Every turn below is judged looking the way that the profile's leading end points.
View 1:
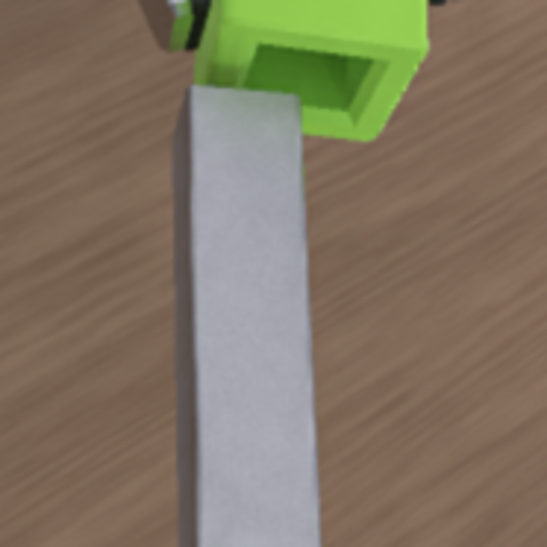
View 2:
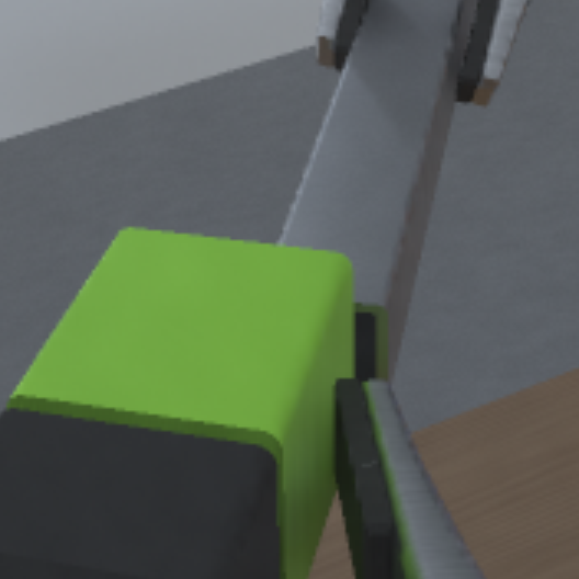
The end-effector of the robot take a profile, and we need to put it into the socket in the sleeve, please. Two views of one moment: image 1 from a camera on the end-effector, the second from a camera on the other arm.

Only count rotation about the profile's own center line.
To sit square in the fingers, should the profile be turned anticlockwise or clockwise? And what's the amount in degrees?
11.7° anticlockwise
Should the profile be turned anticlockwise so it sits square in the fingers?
yes
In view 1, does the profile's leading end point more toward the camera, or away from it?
away
